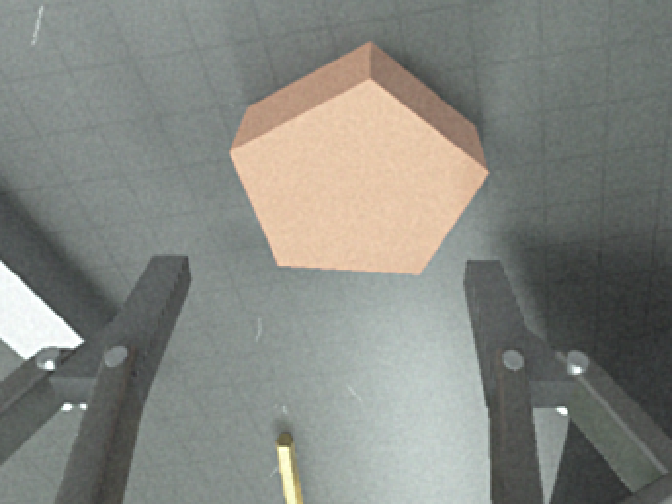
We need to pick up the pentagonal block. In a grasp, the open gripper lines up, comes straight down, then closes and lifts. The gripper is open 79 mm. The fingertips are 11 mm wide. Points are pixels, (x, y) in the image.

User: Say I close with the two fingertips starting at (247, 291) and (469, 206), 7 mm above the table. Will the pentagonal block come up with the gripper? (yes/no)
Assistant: no
